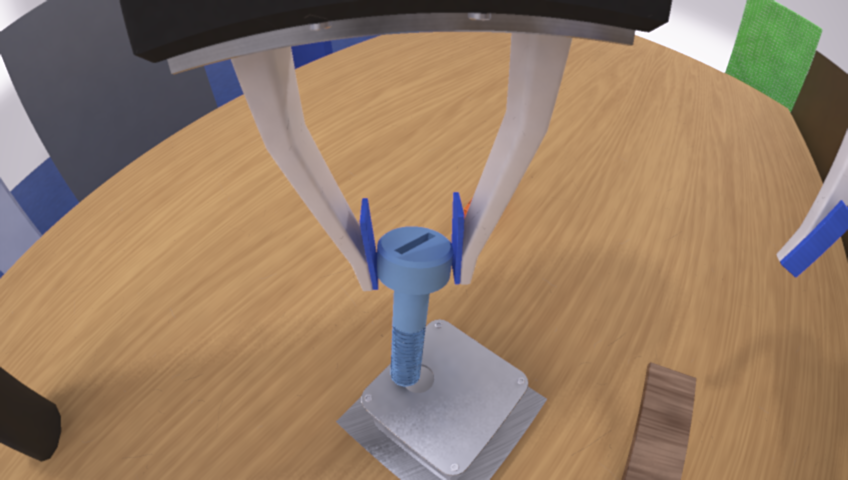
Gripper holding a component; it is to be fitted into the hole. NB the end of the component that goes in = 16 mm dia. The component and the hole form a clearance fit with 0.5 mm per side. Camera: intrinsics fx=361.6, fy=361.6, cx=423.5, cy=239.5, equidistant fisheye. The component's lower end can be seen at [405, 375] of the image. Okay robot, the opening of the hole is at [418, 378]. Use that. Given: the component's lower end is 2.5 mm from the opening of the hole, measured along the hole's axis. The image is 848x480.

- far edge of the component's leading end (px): [403, 365]
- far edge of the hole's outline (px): [416, 364]
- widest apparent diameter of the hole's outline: 32 px
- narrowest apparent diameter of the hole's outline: 29 px
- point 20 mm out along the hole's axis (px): [416, 364]
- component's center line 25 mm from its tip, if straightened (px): [401, 357]
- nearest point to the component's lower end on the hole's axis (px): [418, 376]
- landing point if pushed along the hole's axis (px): [405, 377]
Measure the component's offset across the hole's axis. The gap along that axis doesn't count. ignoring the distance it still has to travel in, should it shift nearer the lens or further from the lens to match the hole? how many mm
nearer the lens, 1.7 mm
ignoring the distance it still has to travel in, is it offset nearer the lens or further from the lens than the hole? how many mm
further from the lens, 1.7 mm
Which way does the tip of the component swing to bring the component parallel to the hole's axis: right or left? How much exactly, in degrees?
9° right
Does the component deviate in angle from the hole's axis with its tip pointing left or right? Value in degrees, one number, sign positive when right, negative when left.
-9
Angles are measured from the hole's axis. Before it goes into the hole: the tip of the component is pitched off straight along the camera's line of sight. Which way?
Toward the lens
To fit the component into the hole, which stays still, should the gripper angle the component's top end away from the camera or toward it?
Angle the top end 17 degrees toward the camera.
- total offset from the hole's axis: 7.0 mm
